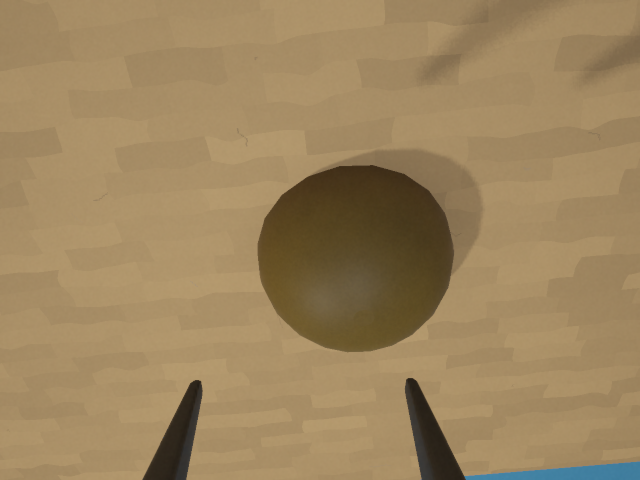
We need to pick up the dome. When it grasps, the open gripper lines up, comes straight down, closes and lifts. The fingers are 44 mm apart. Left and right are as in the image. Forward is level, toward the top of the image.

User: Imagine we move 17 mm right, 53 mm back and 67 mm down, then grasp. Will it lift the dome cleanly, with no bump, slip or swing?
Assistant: No.

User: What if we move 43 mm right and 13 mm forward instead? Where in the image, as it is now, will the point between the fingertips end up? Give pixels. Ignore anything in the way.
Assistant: (513, 337)

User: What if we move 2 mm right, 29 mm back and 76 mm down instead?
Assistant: (311, 280)
